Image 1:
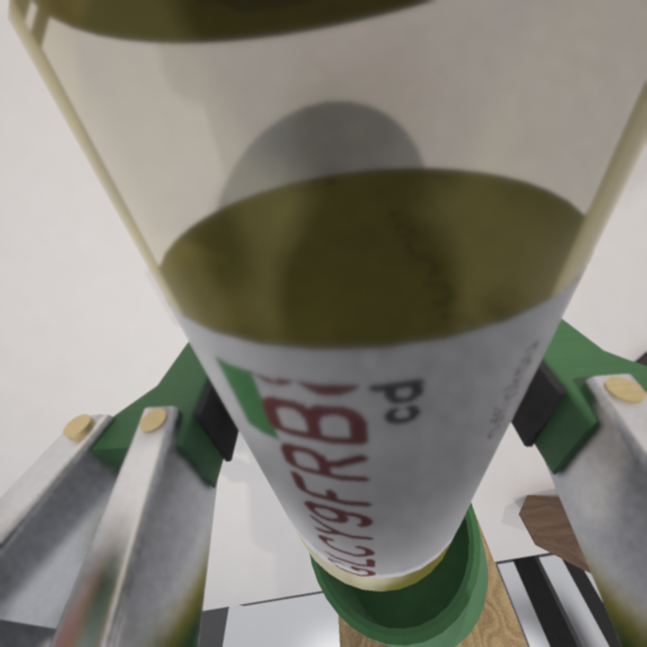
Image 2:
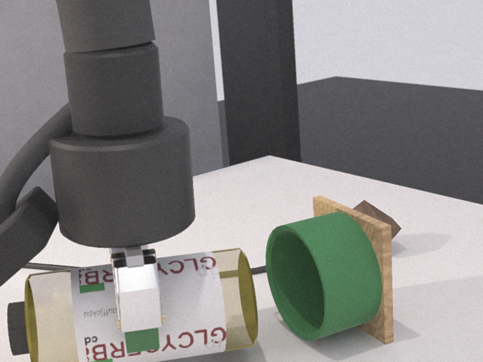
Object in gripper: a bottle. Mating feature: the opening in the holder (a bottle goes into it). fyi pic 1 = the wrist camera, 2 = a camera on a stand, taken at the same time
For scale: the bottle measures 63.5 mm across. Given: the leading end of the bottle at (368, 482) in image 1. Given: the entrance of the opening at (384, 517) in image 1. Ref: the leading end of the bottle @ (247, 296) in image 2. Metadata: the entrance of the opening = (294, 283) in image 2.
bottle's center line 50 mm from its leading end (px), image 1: (363, 410)
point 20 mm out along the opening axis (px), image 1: (371, 501)
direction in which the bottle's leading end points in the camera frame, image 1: [0.14, 0.78, 0.61]
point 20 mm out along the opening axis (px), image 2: (267, 290)
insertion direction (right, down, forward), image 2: [0.89, -0.19, 0.42]
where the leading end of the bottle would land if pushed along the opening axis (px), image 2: (291, 283)
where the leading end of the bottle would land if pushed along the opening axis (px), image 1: (389, 512)
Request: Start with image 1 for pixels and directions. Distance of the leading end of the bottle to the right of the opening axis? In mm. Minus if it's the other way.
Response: 3.0
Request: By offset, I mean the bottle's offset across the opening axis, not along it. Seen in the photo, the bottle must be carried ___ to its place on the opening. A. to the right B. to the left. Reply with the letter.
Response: B
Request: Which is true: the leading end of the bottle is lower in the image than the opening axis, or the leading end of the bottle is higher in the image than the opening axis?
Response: higher
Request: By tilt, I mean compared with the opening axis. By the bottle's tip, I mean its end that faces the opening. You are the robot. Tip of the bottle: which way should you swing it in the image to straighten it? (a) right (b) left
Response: a
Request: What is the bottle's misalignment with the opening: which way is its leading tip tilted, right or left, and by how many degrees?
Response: Left, 15 degrees
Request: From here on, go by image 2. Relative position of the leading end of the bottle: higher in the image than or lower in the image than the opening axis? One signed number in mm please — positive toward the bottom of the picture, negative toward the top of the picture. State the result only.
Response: 0.1
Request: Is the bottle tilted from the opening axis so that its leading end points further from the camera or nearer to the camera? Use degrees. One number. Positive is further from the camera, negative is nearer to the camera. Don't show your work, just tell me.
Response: -13
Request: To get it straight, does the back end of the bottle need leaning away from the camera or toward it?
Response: Toward the camera
